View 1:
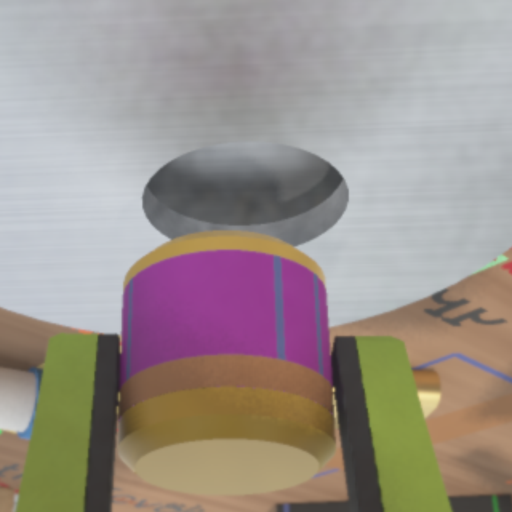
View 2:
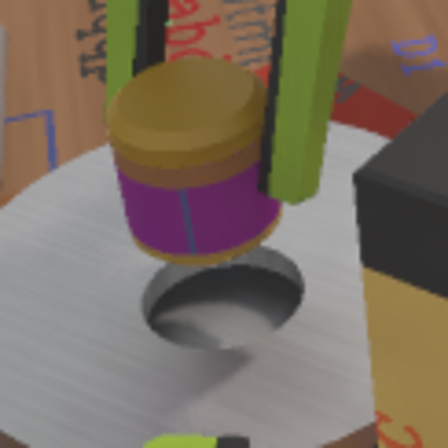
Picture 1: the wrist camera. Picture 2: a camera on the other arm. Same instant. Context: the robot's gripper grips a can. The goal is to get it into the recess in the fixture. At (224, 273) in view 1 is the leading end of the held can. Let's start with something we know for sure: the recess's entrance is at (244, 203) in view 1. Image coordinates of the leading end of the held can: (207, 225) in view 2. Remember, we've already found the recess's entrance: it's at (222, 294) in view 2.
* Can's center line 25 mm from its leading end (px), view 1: (226, 467)
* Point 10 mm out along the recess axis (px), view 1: (246, 270)
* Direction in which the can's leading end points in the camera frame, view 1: [0.00, -0.90, 0.43]
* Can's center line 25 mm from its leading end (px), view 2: (184, 94)
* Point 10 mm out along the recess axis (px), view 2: (214, 246)
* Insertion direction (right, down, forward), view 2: [0.04, 0.69, 0.72]
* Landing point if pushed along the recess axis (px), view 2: (217, 280)
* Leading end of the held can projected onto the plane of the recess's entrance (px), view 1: (222, 194)
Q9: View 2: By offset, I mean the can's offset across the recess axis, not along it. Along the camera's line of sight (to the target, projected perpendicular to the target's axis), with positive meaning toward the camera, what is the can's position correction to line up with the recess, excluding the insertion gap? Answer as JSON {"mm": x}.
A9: {"mm": 3.6}
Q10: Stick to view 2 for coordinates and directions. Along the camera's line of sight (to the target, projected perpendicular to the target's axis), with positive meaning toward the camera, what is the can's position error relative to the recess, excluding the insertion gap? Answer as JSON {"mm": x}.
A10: {"mm": -3.6}
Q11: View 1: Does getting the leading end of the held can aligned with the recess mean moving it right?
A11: Yes
